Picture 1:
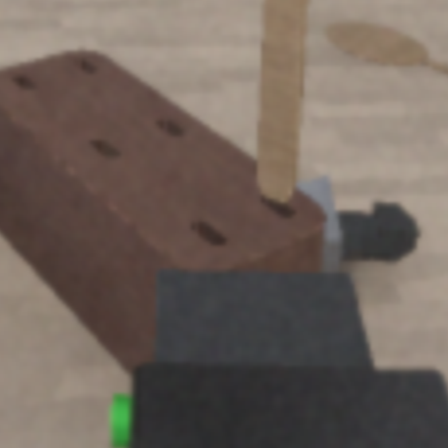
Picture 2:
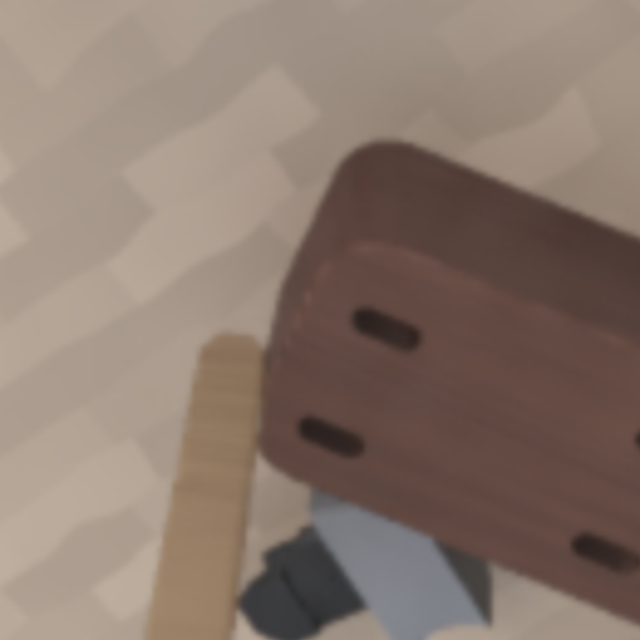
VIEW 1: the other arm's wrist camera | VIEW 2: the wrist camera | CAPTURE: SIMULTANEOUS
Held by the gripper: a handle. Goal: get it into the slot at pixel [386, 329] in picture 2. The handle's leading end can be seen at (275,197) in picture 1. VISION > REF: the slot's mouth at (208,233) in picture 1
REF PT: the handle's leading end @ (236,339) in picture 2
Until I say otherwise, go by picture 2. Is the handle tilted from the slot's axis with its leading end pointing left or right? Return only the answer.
Left
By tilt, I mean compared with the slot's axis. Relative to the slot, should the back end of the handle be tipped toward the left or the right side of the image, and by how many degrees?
Toward the left side, 2 degrees
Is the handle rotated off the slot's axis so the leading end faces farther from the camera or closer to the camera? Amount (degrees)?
Closer, 3°
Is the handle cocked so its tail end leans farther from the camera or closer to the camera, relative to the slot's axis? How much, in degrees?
Farther, 3°
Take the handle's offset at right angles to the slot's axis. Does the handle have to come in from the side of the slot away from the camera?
No
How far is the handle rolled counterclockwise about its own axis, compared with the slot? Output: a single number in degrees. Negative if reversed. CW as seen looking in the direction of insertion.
18
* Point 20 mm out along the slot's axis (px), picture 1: (211,147)
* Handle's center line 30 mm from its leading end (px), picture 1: (283,42)
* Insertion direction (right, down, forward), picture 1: [-0.01, 0.91, 0.41]
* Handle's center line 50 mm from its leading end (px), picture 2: (196,591)
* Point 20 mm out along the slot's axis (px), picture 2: (379,400)
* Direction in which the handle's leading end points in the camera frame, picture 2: [0.18, -0.46, 0.87]
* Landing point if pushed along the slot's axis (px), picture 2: (252,278)
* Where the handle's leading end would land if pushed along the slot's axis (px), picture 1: (269,280)
